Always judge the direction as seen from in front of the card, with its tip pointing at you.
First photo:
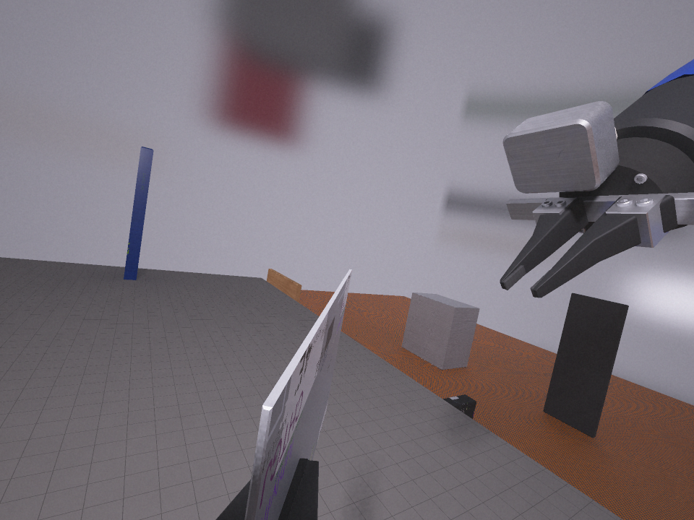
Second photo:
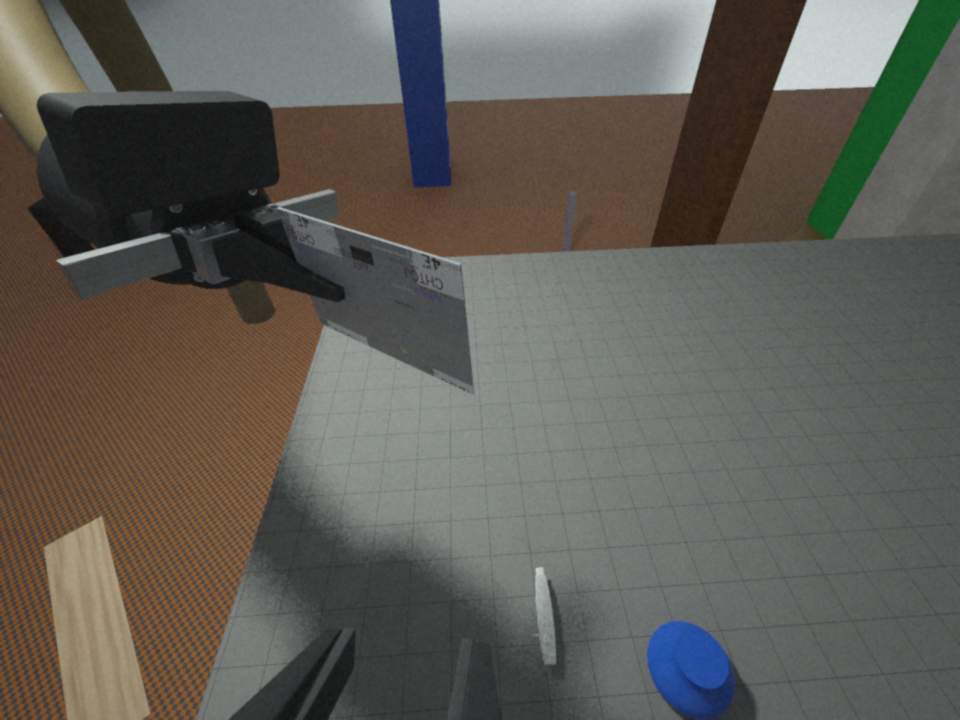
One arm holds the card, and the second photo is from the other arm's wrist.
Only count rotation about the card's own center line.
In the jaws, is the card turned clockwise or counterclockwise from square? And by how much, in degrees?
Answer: 8° counterclockwise
